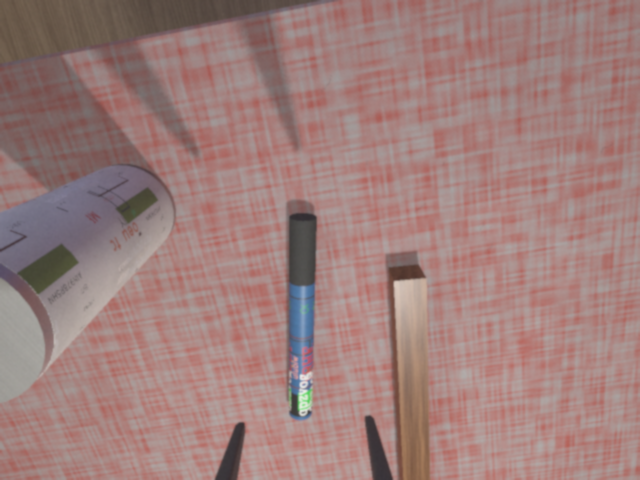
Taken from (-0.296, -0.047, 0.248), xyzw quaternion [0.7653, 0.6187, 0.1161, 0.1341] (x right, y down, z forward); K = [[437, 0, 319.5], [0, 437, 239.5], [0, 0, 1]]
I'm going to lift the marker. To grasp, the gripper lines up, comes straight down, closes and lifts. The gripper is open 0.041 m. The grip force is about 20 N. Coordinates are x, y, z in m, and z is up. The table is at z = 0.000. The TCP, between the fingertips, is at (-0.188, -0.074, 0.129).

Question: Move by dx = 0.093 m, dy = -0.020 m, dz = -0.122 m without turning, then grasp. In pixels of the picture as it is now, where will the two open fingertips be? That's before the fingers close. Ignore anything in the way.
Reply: (279, 402) and (339, 398)

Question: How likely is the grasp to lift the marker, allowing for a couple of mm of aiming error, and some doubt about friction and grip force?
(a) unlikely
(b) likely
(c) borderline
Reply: b
